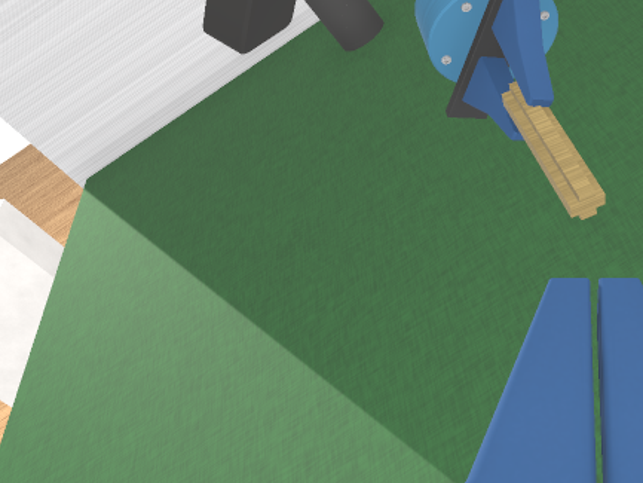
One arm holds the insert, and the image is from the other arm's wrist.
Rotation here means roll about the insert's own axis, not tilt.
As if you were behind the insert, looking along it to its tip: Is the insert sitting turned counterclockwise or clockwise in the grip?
Clockwise

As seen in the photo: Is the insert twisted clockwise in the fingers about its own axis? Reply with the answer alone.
No
